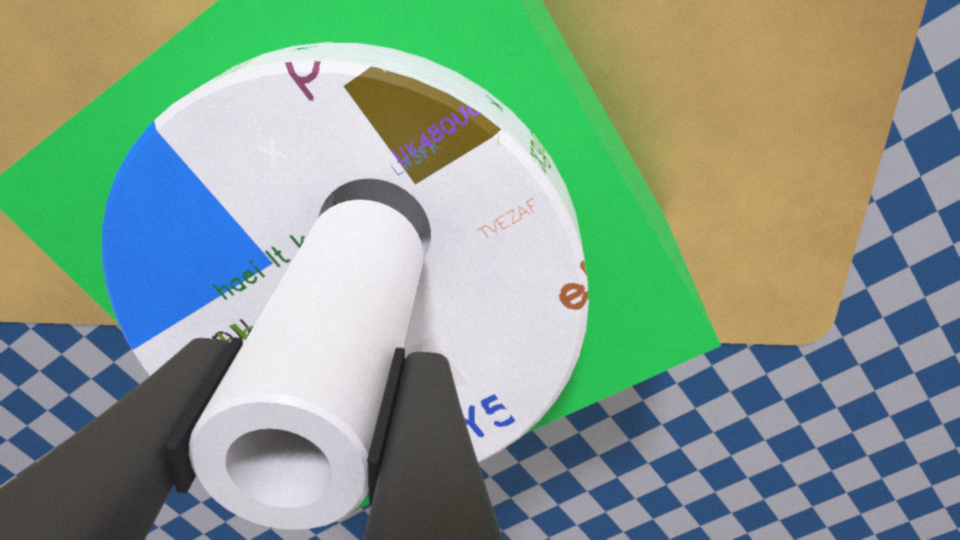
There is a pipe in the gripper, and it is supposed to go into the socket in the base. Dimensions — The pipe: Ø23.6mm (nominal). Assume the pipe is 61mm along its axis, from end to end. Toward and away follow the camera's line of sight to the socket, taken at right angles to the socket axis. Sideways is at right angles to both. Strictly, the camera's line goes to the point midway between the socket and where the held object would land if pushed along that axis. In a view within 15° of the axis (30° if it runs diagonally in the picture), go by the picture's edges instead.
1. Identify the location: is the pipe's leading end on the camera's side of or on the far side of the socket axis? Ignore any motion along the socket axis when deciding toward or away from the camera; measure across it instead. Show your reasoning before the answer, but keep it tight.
Tip at [365, 253], socket at [374, 232]
Gap along the axis ≈ 6.5 mm
Pushed straight in, it lands at [371, 239]
Its miss has a component of 7.6 px away from the camera
Scale that way ≈ 4.13 px/mm
Offset = 7.6 / 4.13 = 1.8 mm
Answer: far side
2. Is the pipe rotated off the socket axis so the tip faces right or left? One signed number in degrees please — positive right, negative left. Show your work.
Tip at [365, 253]
50 mm back along its center line: [300, 415]
If it were straight, that would be at [294, 414]
The difference has a component of 5.9 px right
At about 7.14 px/mm, that's 5.9 / 7.14 = 0.8 mm
Its tail end leans asin(0.8 / 50) = 1° that way, so its tip points left
Answer: -1
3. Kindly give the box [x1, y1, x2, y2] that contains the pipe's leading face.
[308, 200, 423, 302]
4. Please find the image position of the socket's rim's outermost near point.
[395, 184]
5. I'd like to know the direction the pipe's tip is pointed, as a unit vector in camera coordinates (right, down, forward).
[0.04, -0.48, 0.88]
